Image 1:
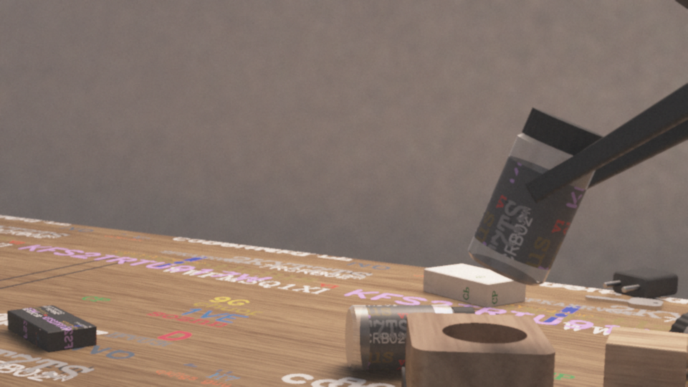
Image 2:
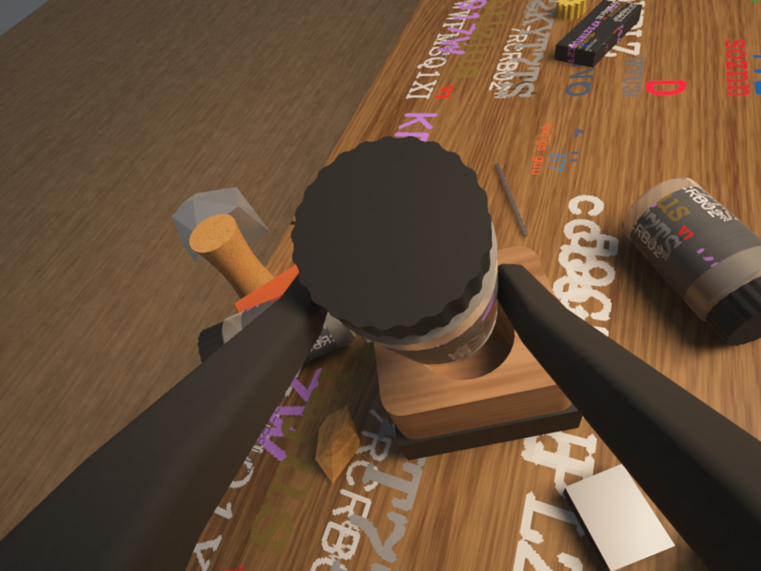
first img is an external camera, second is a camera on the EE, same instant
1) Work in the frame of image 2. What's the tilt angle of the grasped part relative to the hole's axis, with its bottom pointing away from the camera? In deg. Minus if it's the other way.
20

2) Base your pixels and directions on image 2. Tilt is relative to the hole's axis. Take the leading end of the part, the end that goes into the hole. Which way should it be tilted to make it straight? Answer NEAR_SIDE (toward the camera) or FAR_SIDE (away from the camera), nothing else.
NEAR_SIDE

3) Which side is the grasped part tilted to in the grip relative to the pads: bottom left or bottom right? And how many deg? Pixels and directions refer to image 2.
right, 15 degrees
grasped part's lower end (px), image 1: (504, 269)
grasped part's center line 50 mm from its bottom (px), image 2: (409, 264)

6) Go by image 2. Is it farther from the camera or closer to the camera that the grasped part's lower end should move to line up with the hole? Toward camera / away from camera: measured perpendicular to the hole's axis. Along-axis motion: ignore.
farther

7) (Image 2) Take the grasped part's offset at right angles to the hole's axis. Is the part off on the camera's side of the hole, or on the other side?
the camera's side
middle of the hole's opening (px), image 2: (461, 332)
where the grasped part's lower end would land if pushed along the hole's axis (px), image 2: (449, 351)
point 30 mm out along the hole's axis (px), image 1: (487, 269)
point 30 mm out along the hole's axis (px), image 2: (453, 289)
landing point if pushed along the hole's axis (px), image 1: (501, 336)
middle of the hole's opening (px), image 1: (484, 332)

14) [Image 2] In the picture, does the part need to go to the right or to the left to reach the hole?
It needs to go to the right.

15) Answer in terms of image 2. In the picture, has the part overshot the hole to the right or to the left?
It has overshot to the left.
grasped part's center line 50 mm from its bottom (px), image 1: (549, 168)
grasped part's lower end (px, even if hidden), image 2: (437, 308)

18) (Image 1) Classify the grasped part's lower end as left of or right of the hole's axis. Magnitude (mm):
right, 8 mm

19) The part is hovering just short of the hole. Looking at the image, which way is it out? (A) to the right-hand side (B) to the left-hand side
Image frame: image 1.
A

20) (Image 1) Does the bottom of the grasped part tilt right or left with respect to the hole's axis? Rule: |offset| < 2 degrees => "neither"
left
